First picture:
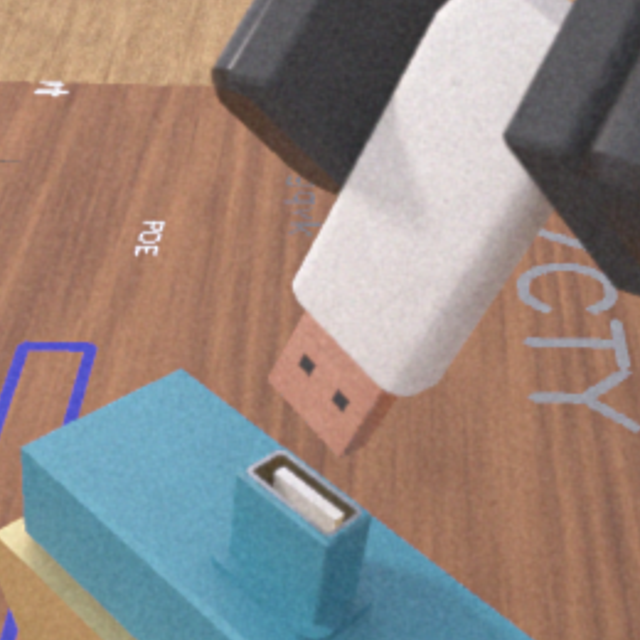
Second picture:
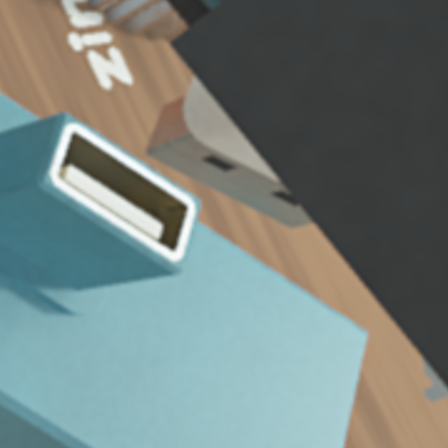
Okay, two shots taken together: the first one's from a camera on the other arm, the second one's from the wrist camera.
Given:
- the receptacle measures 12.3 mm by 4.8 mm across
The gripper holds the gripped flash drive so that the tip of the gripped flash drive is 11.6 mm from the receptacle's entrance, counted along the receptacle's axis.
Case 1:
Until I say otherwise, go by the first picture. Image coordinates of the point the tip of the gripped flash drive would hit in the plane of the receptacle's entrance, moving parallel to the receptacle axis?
[303, 491]
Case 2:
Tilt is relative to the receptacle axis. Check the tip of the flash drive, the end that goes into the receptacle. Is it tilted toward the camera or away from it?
Away from it
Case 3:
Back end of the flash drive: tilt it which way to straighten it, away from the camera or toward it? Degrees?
Away from the camera, 1.9°
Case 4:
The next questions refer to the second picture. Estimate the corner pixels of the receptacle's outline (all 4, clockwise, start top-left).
[72, 128], [190, 205], [175, 255], [55, 177]
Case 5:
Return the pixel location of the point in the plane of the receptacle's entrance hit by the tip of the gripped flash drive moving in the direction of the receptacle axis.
[123, 191]
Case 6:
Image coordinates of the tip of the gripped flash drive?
[226, 166]
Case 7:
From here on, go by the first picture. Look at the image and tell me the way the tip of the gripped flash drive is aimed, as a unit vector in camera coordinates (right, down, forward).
[-0.44, 0.72, 0.55]
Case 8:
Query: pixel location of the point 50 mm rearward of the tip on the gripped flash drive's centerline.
[558, 12]
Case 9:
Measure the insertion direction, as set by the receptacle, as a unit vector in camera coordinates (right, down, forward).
[-0.15, 0.81, 0.56]
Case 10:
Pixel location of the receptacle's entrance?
[303, 491]
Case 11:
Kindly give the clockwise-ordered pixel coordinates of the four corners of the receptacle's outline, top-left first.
[250, 471], [281, 452], [358, 512], [328, 533]
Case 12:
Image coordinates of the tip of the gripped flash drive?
[315, 413]
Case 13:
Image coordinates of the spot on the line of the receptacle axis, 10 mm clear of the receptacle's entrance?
[314, 424]
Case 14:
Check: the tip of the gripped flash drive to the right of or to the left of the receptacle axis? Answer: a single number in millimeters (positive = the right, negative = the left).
0.0
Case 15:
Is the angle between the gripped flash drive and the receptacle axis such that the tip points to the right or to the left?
Left
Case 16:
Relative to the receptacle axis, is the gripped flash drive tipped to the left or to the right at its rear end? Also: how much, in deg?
Right, 17.2°
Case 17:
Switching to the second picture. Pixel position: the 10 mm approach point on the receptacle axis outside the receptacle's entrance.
[211, 170]
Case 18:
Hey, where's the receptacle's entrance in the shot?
[123, 191]
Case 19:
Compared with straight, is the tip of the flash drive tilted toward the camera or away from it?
The tip is tilted 17.1° away from the camera.
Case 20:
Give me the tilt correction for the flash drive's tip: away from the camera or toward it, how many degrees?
Toward the camera, 17.1°
